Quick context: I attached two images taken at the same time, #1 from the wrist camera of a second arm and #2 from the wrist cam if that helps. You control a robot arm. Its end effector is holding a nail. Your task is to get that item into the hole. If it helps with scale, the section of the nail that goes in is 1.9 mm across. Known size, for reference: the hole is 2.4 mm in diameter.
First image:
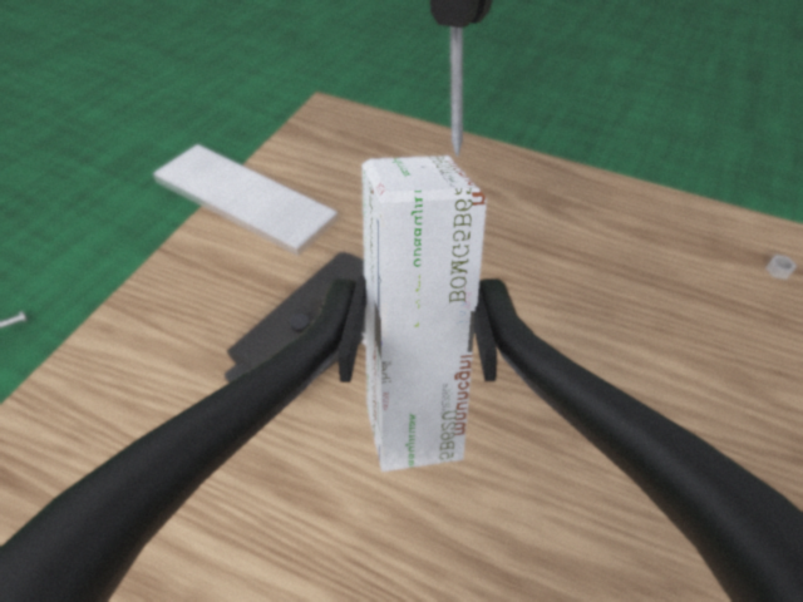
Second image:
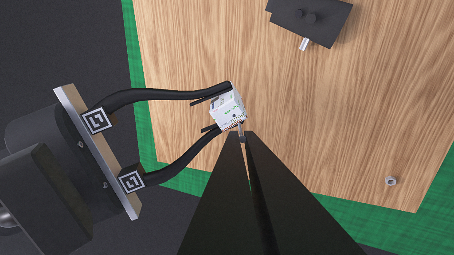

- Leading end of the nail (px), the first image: (457, 156)
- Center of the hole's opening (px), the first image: (428, 166)
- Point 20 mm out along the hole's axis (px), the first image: (432, 46)
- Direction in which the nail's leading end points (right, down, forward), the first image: [0.05, 0.87, 0.49]
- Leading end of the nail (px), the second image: (238, 122)
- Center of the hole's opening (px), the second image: (234, 115)
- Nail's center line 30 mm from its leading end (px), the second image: (241, 137)
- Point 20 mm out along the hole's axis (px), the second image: (235, 126)
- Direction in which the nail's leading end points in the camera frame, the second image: [0.00, -0.30, 0.95]
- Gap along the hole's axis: 1.5 mm
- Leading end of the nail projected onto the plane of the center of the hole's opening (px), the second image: (238, 122)
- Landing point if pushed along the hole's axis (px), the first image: (456, 165)

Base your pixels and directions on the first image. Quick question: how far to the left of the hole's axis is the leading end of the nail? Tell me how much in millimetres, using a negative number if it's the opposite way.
-5.2

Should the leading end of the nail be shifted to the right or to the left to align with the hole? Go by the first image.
Left

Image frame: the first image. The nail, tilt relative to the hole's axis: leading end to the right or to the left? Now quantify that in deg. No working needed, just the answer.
Right, 4 degrees

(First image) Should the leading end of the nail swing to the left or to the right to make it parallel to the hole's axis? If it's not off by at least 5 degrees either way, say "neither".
neither

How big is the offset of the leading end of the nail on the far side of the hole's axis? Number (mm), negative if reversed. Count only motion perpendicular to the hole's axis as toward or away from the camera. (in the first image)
1.6
